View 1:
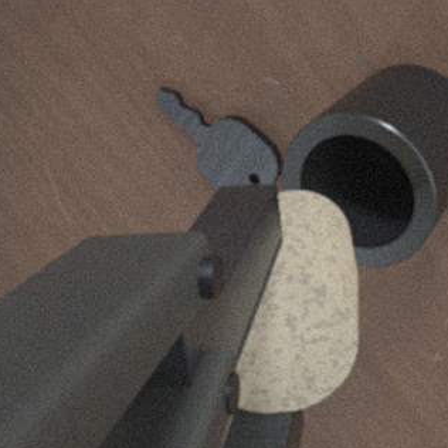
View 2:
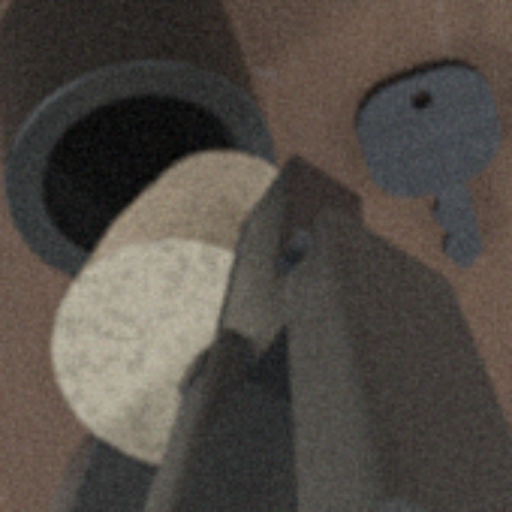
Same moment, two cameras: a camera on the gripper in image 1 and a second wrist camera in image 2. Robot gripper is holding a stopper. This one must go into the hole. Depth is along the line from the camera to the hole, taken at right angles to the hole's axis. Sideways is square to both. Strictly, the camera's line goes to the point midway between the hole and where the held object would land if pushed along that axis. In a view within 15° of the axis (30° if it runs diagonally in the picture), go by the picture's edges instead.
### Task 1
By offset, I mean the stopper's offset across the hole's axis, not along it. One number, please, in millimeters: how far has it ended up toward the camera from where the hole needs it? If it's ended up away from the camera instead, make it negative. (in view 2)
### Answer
-2.0 mm
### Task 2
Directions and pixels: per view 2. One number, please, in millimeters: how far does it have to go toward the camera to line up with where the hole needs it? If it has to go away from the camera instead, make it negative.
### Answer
+2.0 mm
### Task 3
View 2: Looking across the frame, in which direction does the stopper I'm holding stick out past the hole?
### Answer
To the right.
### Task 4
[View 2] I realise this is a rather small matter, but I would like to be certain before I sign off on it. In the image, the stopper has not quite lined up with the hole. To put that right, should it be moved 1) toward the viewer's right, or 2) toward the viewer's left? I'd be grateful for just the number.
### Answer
2
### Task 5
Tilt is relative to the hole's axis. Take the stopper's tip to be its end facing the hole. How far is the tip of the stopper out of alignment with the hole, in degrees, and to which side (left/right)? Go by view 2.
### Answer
15 degrees, right
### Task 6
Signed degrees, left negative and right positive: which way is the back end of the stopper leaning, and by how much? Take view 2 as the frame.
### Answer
-15°
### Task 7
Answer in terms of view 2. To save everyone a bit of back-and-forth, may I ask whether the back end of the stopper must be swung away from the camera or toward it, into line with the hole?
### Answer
Away
